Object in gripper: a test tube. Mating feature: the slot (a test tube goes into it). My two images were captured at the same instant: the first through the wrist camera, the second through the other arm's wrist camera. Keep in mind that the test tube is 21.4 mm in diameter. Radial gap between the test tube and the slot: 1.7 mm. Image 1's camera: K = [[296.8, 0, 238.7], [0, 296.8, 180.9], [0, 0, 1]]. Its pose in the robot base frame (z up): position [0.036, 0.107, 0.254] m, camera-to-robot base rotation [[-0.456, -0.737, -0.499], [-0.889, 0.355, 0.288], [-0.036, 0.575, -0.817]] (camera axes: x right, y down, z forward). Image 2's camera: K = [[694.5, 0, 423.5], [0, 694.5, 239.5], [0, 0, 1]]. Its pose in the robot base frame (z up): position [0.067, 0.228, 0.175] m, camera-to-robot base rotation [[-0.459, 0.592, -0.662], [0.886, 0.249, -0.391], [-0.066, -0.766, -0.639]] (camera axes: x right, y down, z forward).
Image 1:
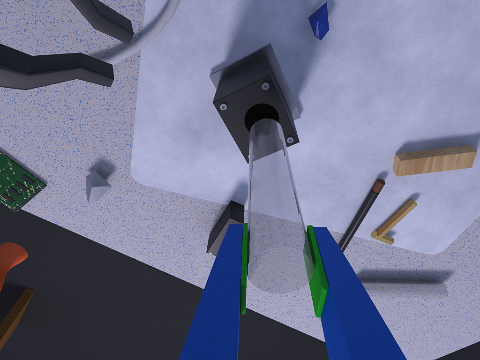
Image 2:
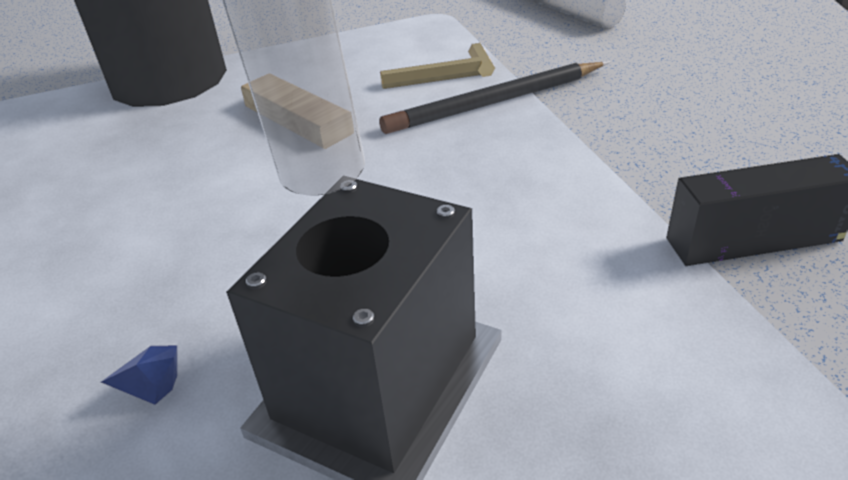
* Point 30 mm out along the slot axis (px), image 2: (324, 148)
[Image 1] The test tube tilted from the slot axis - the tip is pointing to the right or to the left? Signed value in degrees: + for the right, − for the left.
0
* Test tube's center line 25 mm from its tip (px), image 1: (267, 151)
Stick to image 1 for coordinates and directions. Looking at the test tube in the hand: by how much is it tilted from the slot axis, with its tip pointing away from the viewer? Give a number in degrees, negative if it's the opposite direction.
3
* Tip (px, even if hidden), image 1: (266, 133)
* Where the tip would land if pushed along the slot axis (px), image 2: (336, 241)
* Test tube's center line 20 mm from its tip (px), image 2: (303, 99)
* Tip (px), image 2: (322, 170)
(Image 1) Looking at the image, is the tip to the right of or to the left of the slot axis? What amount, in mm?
Right, 2 mm
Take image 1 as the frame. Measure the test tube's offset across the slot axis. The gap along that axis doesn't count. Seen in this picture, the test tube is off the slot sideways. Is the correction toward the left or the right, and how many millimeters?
Toward the left, 2 mm
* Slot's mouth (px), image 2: (342, 244)
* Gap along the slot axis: 23 mm
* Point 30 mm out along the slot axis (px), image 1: (263, 140)
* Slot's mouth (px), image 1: (261, 120)
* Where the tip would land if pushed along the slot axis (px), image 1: (265, 119)
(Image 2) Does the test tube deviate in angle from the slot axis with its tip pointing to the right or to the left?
Right
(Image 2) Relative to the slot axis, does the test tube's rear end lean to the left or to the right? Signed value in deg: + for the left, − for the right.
3
